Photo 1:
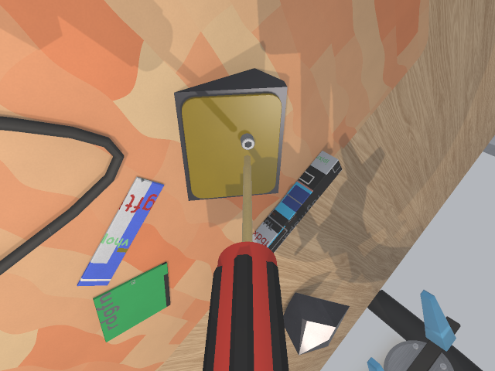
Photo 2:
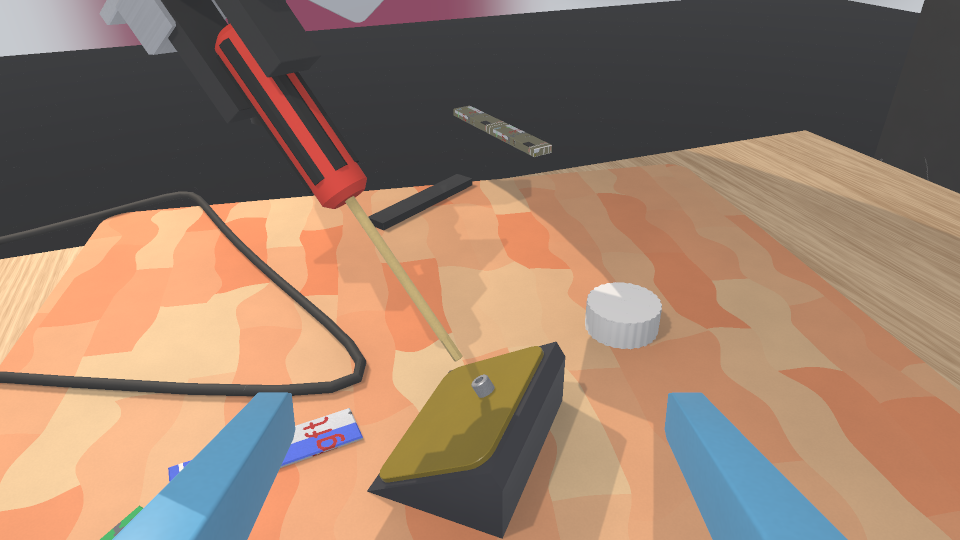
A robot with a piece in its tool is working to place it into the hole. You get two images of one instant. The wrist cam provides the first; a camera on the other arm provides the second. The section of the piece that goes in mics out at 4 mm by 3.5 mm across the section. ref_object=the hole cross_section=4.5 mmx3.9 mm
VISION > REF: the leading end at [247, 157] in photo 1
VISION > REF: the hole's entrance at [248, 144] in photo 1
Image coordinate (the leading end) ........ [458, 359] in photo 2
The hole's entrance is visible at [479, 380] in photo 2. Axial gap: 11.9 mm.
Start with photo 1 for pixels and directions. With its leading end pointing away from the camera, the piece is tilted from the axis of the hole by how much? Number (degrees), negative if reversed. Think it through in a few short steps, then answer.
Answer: If it were straight, the piece would be seen about 36° from end-on
It's seen about 28° from end-on
Its tail end leans 36 - 28 = 8° toward the camera, so its leading end points away from the camera
Final answer: +8
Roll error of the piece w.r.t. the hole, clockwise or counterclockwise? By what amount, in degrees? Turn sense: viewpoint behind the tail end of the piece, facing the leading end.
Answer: Hard to tell from this view: somewhere between 7 degrees clockwise and 31 degrees counterclockwise. A closer look or another angle would help.
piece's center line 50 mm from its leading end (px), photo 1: [247, 214]
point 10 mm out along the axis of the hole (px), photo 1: [250, 154]
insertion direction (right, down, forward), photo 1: [-0.14, -0.63, 0.77]
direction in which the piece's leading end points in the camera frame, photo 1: [0.00, -0.53, 0.85]
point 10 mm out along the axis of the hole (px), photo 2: [466, 360]
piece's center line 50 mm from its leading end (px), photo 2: [386, 253]
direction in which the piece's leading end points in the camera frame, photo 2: [0.55, 0.83, 0.08]
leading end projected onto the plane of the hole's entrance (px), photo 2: [474, 382]
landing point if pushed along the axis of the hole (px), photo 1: [244, 146]
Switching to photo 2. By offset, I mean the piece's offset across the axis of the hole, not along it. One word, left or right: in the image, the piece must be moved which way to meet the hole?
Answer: right
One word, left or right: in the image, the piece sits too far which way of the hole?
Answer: left
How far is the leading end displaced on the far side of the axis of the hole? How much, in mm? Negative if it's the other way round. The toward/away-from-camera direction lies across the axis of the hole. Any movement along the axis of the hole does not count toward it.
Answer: +0.8
